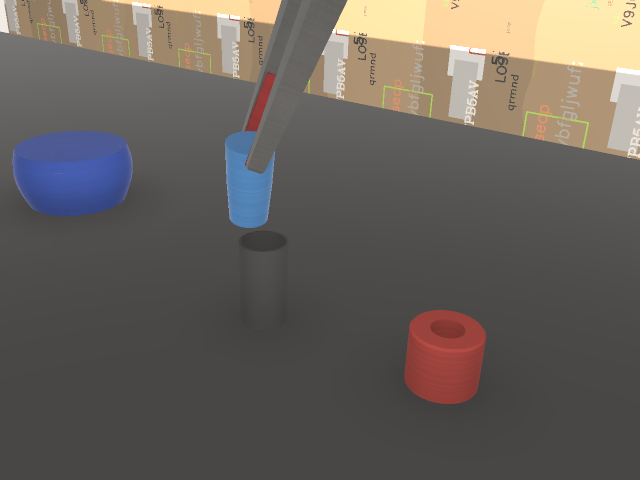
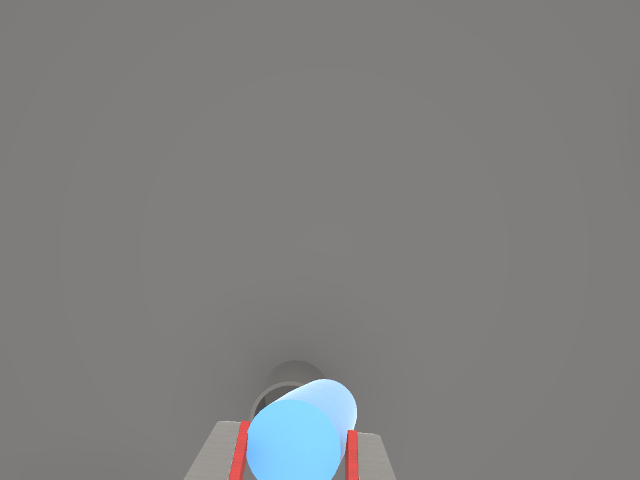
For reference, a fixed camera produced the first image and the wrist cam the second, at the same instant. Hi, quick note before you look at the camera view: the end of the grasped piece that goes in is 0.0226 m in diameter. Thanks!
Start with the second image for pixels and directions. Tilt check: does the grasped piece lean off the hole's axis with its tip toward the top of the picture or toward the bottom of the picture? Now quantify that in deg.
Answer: 0°

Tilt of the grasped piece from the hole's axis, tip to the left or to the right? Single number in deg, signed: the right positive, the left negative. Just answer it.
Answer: 11

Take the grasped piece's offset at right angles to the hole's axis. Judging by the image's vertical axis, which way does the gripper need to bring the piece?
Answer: Down

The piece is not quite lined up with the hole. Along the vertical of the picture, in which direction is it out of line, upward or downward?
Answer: Upward

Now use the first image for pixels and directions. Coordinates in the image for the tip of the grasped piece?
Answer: [248, 217]

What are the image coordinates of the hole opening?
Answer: [263, 240]

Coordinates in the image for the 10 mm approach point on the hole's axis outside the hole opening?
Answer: [263, 222]

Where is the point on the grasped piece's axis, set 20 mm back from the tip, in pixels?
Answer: [249, 183]

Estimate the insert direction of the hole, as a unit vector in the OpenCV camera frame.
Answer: [-0.04, 0.90, 0.42]

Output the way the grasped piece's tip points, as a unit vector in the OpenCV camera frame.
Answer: [-0.09, 0.81, 0.58]

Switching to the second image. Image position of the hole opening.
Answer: [290, 422]

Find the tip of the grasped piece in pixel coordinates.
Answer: [325, 411]

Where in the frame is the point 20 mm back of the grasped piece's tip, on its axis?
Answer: [311, 426]

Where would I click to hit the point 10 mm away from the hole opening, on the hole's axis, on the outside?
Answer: [288, 429]

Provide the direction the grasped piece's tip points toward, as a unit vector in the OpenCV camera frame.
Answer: [0.18, 0.02, 0.98]

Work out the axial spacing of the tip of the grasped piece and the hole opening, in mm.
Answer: 9.0 mm

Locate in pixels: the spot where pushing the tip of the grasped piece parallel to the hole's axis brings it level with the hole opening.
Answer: [325, 405]

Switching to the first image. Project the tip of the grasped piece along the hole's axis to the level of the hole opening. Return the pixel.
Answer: [248, 233]

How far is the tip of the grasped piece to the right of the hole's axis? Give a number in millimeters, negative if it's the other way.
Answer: -7.4

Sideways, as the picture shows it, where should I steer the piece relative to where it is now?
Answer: Further right
